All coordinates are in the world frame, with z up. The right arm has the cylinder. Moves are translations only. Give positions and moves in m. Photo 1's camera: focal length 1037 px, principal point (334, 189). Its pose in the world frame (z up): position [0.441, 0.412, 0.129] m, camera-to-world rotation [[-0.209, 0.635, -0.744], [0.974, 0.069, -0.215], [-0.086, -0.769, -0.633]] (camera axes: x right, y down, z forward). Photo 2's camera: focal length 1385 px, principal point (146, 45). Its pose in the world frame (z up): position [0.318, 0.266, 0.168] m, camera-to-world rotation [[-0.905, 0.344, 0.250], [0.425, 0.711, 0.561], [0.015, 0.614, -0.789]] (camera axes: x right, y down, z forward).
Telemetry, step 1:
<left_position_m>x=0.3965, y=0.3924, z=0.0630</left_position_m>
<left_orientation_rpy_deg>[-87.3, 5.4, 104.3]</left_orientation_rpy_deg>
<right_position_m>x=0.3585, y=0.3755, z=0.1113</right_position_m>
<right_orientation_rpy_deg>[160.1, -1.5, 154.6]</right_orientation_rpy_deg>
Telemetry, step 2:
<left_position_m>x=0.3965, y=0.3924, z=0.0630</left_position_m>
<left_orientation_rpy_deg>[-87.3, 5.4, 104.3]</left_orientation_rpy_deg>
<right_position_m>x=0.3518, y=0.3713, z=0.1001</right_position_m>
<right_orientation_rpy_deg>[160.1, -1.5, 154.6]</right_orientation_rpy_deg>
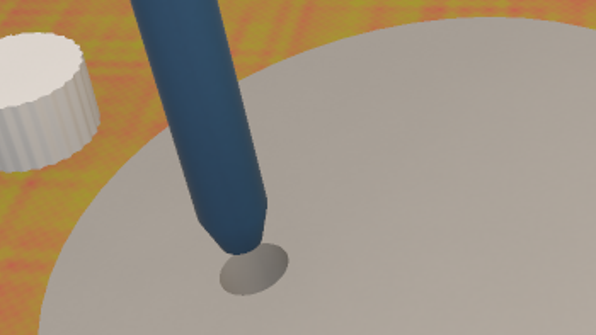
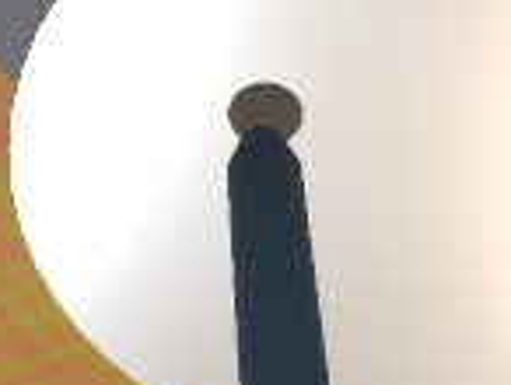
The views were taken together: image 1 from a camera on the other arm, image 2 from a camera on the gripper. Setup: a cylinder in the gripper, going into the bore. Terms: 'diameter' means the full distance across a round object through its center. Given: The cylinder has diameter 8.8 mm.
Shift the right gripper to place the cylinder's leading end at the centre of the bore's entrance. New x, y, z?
x=0.3511, y=0.3719, z=0.0945
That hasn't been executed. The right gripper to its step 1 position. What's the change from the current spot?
x=0.0067, y=0.0042, z=0.0112
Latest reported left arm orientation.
[-87.3, 5.4, 104.3]
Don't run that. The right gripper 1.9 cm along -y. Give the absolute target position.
x=0.3518, y=0.3523, z=0.1001
